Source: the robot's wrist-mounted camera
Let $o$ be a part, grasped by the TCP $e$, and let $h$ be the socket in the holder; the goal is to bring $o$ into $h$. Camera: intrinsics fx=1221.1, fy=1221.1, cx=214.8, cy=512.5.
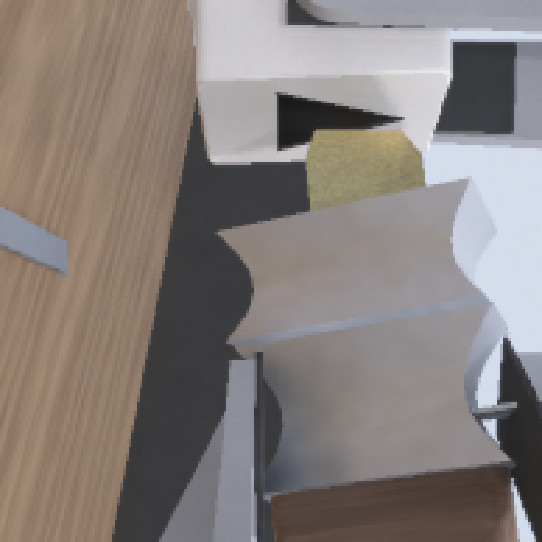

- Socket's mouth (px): (319, 122)
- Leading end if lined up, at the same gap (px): (320, 153)
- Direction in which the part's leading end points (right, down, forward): [-0.09, -0.99, 0.11]
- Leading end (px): (351, 140)
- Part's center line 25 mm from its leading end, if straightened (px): (355, 301)

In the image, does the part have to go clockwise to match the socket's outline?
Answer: Yes.

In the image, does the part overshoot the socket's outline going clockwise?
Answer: No.

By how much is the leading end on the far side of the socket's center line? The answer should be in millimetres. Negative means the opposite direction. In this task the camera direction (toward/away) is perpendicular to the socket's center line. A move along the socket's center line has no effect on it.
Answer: -4.6

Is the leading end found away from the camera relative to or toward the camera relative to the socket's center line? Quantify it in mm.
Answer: Toward, 4.6 mm
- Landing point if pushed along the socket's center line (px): (350, 108)

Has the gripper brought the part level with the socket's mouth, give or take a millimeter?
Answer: No

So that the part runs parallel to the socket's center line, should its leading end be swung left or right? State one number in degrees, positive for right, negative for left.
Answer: 4

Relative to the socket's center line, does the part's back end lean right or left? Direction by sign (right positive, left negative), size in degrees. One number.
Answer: 4
